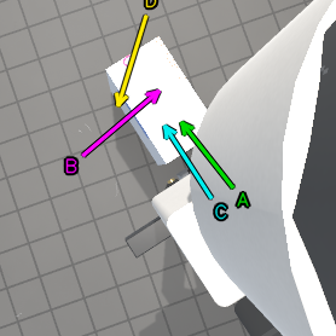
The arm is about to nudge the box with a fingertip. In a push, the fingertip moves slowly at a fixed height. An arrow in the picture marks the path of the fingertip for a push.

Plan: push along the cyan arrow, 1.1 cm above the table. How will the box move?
It slides along with almost no turn.
